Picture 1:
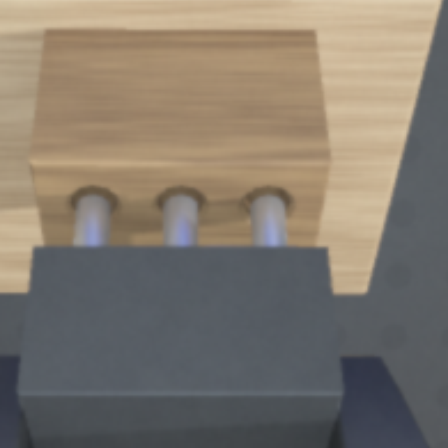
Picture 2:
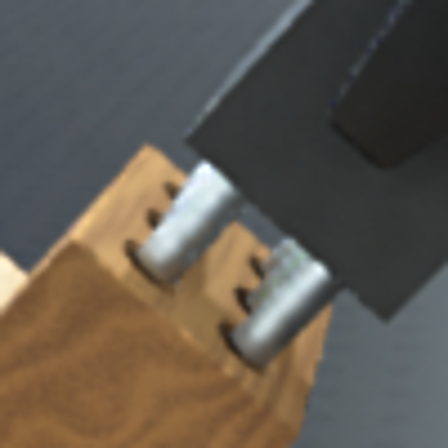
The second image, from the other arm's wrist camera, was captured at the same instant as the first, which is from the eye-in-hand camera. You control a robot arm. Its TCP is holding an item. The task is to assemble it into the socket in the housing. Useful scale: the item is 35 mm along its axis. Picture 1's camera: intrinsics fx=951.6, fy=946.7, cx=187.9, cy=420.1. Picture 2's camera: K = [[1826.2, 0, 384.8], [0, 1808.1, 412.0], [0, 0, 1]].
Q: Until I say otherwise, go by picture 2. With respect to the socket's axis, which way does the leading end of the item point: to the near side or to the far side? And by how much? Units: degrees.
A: 0.0°
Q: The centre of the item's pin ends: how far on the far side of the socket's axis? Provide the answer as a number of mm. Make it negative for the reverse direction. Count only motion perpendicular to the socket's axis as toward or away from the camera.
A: 0.0
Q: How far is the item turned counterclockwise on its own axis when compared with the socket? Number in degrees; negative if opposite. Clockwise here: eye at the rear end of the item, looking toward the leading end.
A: 0.0
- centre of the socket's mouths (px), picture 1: [180, 236]
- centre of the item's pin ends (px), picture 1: [180, 237]
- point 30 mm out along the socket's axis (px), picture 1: [180, 411]
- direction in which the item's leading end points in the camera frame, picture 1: [0.00, -0.85, 0.53]
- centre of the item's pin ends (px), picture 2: [220, 274]
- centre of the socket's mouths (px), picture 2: [218, 275]
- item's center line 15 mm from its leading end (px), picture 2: [319, 171]
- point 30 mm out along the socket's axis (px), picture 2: [420, 63]
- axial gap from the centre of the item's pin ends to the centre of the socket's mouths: 0.2 mm
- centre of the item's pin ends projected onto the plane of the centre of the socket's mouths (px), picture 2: [218, 275]
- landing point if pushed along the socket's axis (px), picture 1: [180, 236]
